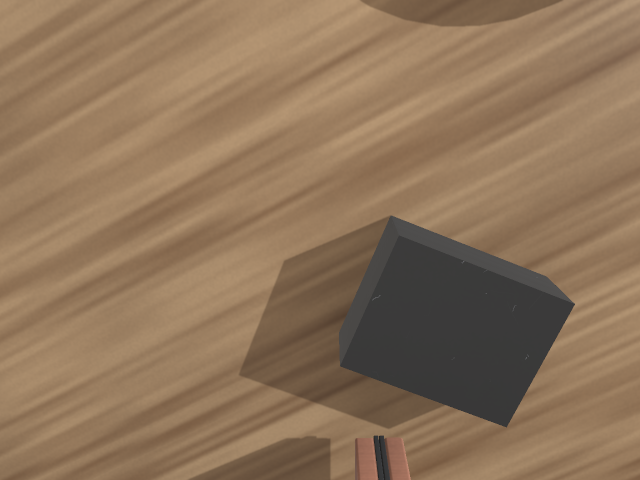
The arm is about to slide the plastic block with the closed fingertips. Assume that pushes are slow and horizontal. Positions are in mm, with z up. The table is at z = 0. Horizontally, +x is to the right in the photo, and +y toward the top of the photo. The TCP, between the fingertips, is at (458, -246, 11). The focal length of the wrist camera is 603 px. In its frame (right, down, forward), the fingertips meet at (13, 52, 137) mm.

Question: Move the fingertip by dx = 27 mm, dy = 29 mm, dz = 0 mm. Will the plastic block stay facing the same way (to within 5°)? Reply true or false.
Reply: false

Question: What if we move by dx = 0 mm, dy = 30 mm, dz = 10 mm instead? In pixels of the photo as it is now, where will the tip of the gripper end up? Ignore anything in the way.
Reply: (385, 371)
